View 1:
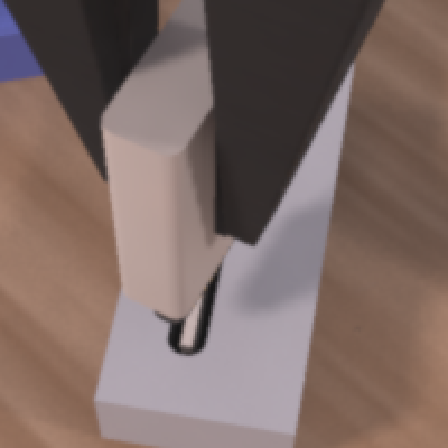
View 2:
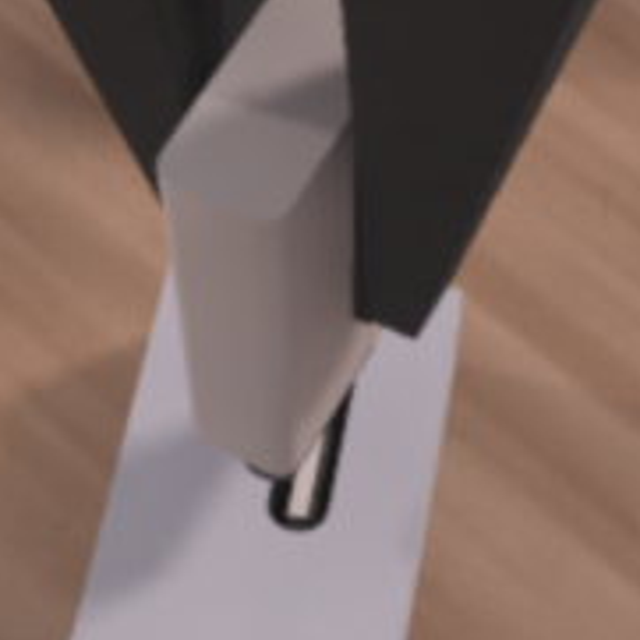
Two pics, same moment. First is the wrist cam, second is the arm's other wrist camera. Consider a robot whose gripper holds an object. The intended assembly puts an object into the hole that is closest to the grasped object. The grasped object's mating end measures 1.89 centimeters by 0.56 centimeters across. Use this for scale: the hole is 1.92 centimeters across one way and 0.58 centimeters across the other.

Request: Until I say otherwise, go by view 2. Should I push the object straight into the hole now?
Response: No. Roll the object 18° counterclockwise, as seen from its upper end. Then push it straight in.

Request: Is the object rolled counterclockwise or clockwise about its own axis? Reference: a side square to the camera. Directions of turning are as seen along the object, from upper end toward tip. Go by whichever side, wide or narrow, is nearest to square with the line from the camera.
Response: Clockwise

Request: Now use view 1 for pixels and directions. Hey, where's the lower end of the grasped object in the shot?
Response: [195, 270]

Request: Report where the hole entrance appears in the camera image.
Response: [195, 298]

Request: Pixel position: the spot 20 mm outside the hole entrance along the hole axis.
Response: [194, 227]

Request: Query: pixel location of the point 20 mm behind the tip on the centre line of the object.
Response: [193, 192]

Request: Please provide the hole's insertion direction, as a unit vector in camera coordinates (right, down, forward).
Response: [0.08, 0.47, 0.88]

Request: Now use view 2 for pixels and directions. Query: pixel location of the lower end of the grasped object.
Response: [310, 396]

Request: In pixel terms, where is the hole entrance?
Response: [312, 440]

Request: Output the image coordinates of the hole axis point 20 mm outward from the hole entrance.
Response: [308, 329]

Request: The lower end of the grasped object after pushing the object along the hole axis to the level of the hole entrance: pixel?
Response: [311, 440]

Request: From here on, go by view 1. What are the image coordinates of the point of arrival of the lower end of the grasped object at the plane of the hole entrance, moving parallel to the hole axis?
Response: [195, 298]
